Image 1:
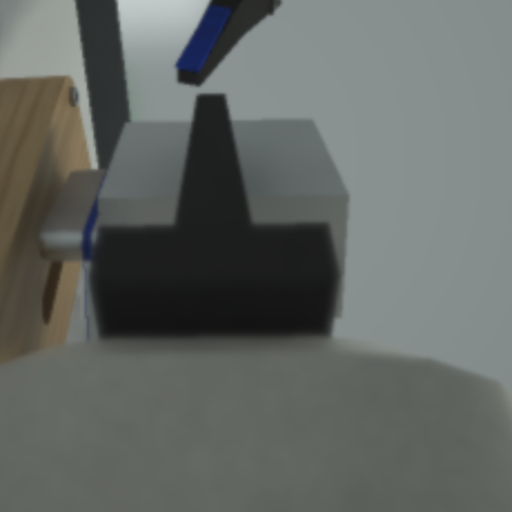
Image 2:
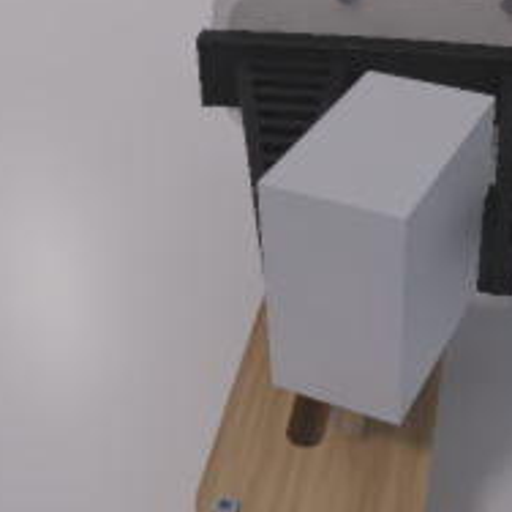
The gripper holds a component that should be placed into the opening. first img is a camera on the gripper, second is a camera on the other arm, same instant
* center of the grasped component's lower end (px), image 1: [58, 211]
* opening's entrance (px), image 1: [59, 254]
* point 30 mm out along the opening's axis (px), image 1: [213, 247]
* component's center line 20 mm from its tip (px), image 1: [166, 209]
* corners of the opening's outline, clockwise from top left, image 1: [69, 188], [75, 212], [47, 331], [39, 306]
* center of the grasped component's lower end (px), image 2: [381, 379]
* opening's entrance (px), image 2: [318, 381]
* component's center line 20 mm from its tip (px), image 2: [382, 290]
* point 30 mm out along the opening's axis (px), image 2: [320, 245]
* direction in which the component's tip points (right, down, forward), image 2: [-0.01, 0.79, 0.61]
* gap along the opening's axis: 0.0020 m
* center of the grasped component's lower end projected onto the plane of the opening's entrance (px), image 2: [381, 387]
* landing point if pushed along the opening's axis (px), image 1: [47, 211]
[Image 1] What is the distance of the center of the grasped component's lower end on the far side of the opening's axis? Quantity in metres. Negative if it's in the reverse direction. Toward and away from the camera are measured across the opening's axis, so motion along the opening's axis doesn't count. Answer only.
-0.0079
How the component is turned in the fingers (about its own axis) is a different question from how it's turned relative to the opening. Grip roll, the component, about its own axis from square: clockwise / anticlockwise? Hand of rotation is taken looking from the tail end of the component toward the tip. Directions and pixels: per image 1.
clockwise
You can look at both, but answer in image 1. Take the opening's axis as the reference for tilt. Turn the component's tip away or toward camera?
away
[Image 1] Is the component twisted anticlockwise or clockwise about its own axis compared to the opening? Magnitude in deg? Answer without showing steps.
16° clockwise
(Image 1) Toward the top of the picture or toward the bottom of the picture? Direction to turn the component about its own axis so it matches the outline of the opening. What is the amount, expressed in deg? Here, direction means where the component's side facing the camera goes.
16° down
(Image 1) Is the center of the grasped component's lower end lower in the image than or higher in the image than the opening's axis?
higher
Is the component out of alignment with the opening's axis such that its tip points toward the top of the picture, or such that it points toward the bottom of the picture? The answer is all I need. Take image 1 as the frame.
up
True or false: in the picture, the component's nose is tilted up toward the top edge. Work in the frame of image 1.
True
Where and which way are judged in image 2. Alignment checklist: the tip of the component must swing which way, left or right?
left
